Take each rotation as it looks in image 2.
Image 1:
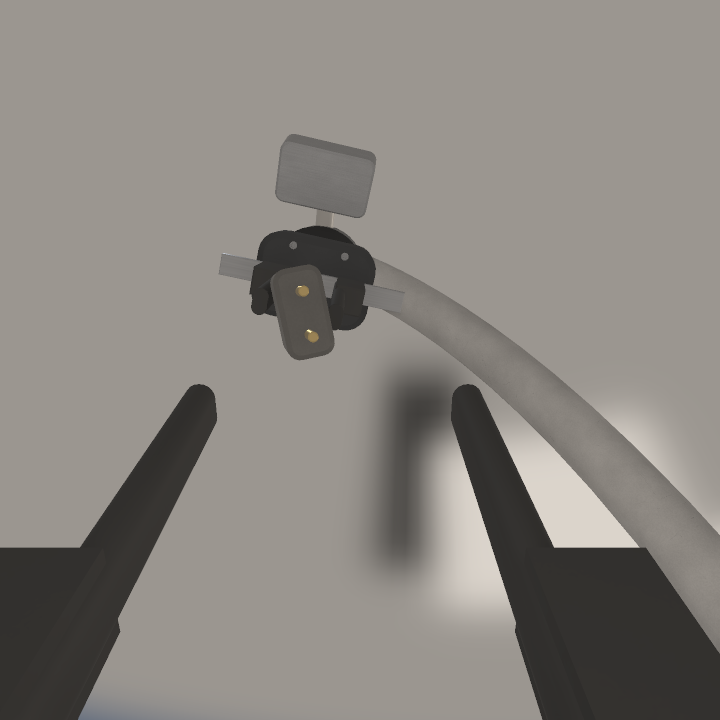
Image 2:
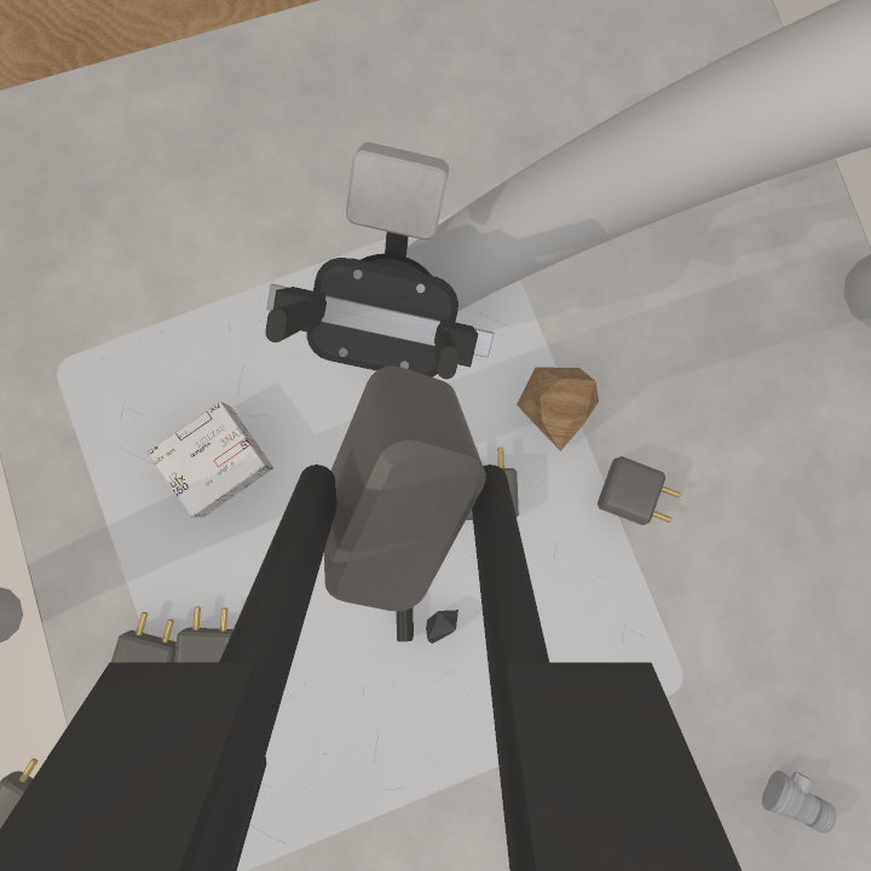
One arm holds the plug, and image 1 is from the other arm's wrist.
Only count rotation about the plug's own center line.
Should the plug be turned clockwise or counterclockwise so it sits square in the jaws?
counterclockwise
